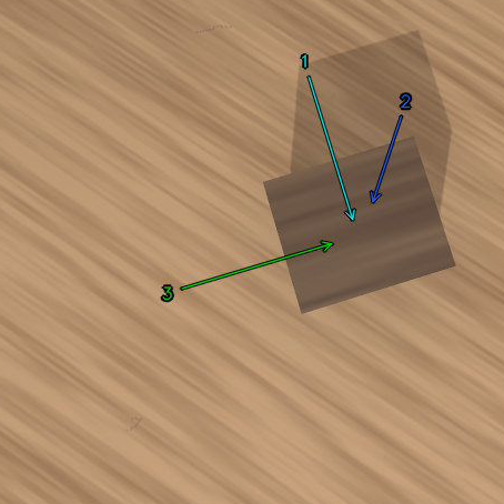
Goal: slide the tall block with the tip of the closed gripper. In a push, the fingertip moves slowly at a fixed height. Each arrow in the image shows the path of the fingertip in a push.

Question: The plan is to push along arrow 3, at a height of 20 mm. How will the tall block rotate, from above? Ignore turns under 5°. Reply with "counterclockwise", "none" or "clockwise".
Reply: none
